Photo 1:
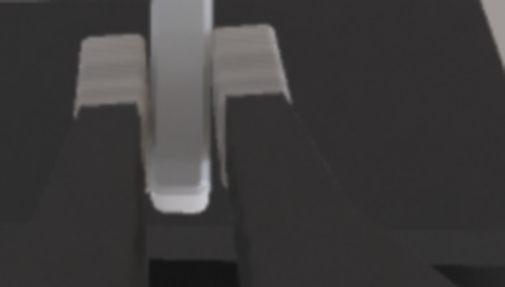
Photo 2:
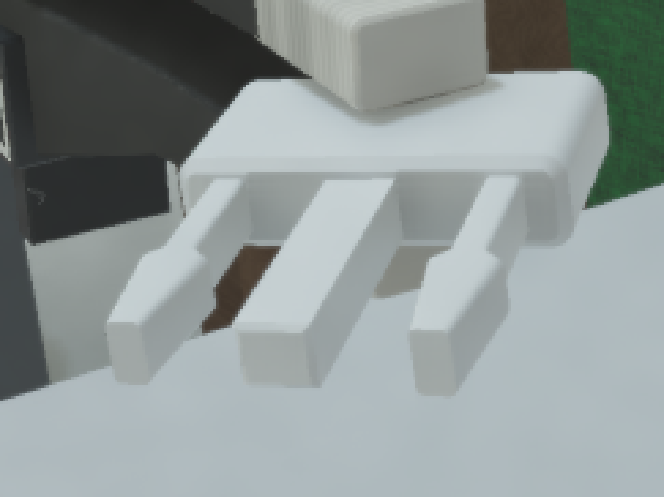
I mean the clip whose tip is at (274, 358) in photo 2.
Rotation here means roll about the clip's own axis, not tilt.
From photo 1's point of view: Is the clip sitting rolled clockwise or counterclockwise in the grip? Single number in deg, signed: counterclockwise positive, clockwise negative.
-5
